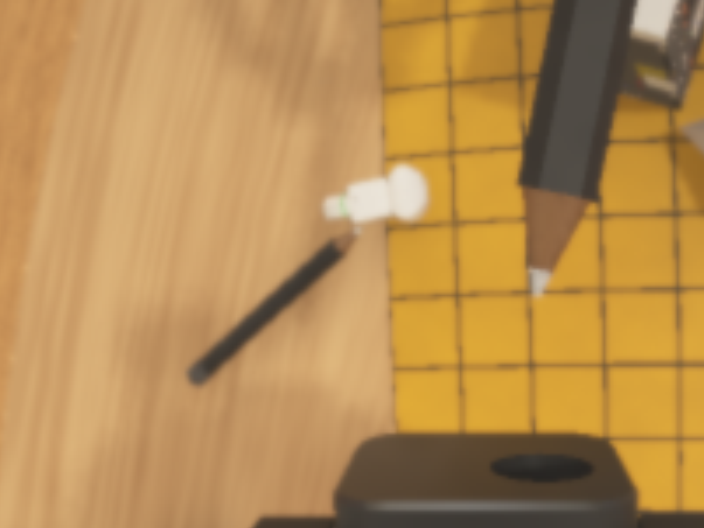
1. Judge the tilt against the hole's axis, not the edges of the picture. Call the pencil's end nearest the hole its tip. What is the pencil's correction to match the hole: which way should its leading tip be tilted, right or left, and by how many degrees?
Right, 10.9 degrees
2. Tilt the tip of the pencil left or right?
Right
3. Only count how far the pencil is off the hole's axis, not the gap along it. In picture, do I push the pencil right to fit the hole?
Yes
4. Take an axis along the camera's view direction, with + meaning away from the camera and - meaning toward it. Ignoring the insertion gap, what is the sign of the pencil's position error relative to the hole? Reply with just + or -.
+
